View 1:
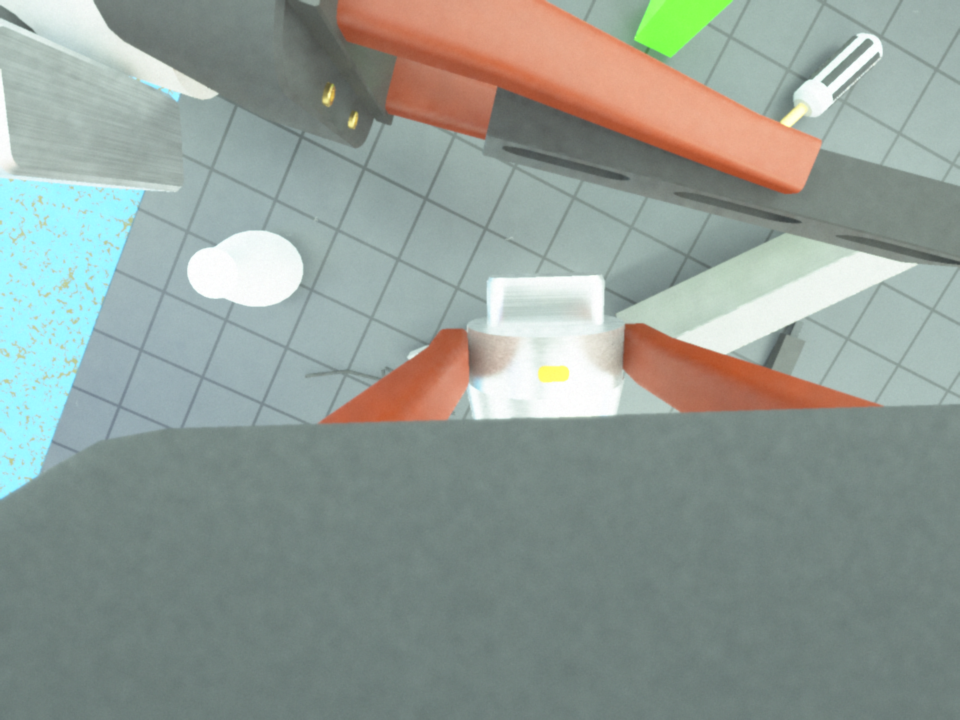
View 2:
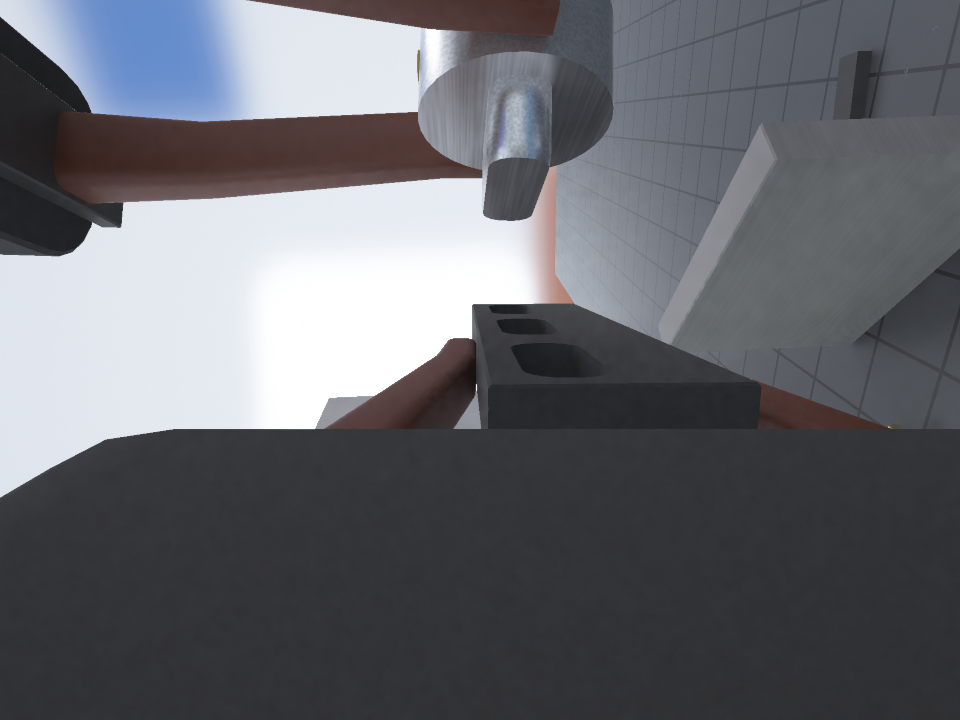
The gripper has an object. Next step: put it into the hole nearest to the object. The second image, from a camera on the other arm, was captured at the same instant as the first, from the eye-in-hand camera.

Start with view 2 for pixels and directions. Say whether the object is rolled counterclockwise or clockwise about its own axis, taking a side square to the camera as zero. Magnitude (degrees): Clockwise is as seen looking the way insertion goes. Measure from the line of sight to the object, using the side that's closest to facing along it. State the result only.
5 degrees counterclockwise
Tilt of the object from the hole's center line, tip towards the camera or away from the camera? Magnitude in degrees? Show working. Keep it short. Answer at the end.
If it were straight, the object would be seen about 96° from end-on
It's seen about 111° from end-on
Its back end leans 111 - 96 = 15° away from the camera, so its tip points towards the camera
Final answer: 15 degrees towards
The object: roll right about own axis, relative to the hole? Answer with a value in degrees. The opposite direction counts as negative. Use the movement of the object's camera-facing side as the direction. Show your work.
Across its tip, its midline runs from (485, 192) to (539, 194)
Matched to the hole, that would run from (485, 192) to (539, 194)
So it's rolled about 0°
Final answer: 0
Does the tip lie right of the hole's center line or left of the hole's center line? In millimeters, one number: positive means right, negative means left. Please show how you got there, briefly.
Tip at (512, 193), hole at (554, 357)
Gap along the axis ≈ 28.6 mm
Pushed straight in, it lands at (511, 356)
Its miss has a component of 43.4 px left
Scale that way ≈ 5.55 px/mm
Offset = 43.4 / 5.55 = 7.8 mm
Final answer: -7.8
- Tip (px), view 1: (545, 275)
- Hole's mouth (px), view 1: (566, 163)
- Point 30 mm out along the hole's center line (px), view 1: (536, 276)
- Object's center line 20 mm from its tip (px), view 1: (544, 350)
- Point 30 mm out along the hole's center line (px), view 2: (558, 185)
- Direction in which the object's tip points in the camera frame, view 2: [-0.02, 1.00, -0.09]
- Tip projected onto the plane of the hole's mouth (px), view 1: (575, 161)
